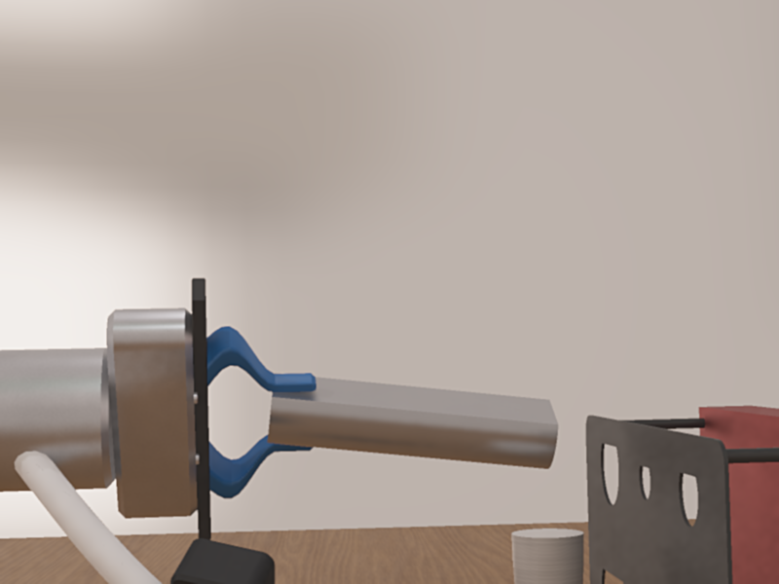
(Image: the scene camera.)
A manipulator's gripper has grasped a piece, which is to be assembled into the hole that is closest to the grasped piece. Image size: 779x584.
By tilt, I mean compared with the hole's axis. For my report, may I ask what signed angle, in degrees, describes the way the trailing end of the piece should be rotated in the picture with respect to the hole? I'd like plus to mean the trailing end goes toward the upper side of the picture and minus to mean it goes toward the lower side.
-7°
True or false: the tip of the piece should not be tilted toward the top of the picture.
False
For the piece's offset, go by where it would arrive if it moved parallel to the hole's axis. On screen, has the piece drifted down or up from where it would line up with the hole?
Up
